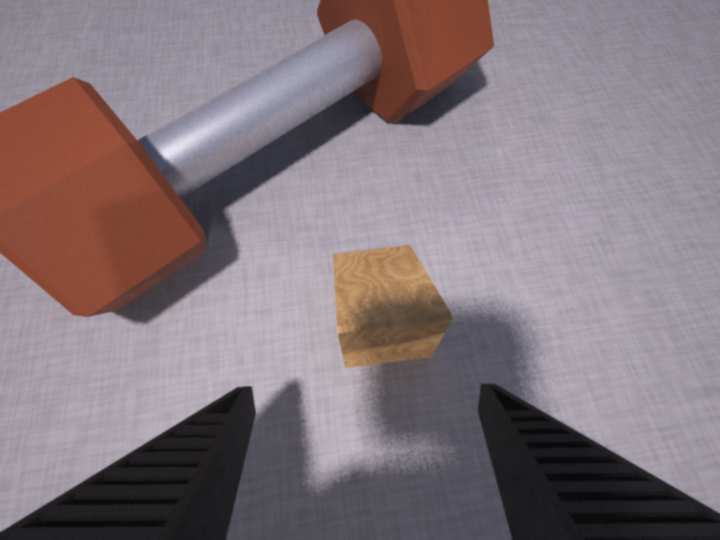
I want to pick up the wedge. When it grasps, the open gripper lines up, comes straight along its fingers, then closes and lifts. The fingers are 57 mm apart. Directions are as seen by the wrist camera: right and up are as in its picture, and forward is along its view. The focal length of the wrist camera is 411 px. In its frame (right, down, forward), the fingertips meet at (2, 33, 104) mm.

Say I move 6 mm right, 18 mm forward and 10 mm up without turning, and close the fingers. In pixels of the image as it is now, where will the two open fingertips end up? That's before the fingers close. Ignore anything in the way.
(290, 346) and (481, 344)

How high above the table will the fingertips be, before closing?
29 mm

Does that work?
No
